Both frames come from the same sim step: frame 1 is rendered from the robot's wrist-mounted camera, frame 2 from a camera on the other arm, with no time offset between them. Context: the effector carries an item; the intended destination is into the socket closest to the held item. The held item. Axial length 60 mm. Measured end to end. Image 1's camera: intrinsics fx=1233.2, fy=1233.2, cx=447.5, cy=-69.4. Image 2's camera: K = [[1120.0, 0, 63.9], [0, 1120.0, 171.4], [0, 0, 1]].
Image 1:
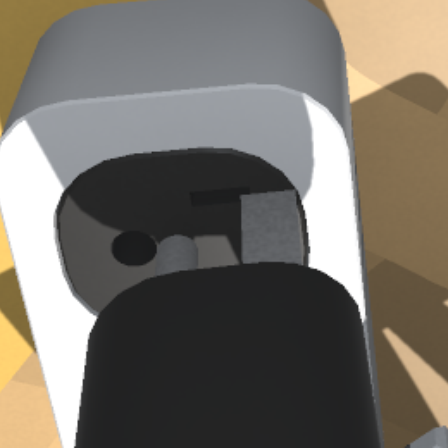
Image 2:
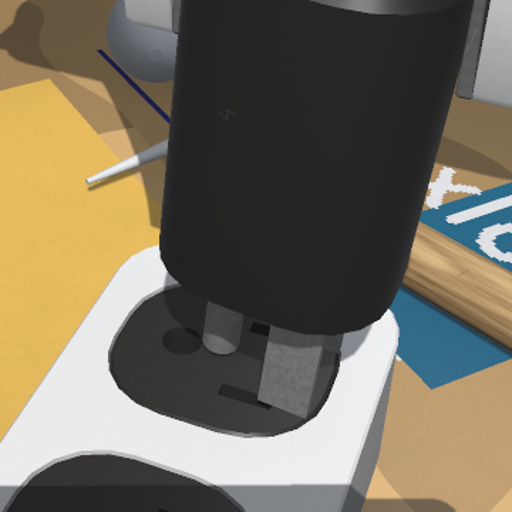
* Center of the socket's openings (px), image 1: [183, 243]
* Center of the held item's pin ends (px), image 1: [227, 243]
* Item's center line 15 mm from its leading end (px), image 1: [229, 334]
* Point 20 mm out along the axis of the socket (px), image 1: [165, 370]
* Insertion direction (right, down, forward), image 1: [-0.09, -0.43, 0.90]
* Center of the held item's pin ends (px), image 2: [262, 359]
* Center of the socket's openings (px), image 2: [223, 353]
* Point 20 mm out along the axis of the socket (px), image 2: [229, 233]
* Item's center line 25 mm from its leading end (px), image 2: [289, 209]
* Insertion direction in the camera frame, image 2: [0.04, 0.82, 0.57]
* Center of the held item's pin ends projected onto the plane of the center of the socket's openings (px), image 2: [262, 364]
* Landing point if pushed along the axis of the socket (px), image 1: [228, 239]
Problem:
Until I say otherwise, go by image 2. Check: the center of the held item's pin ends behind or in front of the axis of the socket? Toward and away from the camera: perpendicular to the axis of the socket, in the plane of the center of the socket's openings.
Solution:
In front
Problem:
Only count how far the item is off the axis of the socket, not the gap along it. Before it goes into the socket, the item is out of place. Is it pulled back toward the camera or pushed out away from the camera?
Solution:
Pulled back
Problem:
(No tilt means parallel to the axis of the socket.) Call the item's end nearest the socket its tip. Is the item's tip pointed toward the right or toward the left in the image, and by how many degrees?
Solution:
Toward the left, 4°
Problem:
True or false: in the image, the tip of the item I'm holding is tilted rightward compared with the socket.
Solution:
False
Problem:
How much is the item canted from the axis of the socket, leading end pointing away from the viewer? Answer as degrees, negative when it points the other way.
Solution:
1
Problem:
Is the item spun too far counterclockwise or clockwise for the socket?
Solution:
Clockwise
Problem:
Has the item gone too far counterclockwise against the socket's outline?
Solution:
No
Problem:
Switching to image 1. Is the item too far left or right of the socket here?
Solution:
right
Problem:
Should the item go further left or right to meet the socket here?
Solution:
left
